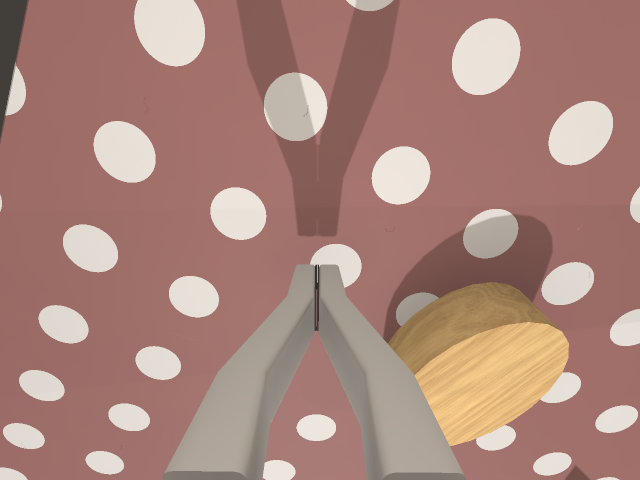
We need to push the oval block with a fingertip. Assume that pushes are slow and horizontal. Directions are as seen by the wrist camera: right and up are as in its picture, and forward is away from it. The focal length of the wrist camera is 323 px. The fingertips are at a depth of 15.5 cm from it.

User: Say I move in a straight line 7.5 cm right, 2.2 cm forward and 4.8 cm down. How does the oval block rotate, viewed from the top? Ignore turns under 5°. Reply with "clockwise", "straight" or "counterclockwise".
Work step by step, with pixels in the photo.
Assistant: The push goes from (317, 284) to (454, 366).
In the photo, it goes mostly right.
The center of mass is at (460, 366). Projected to the push's height, it's at (463, 373).
The push's line passes through the center of mass.
Pushing right, through the center of mass, slides it with almost no turn.
Answer: straight

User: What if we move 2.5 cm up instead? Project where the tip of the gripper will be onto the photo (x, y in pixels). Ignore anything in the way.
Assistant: (317, 232)

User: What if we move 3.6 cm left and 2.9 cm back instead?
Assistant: (223, 294)

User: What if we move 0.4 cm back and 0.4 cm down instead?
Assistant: (315, 293)
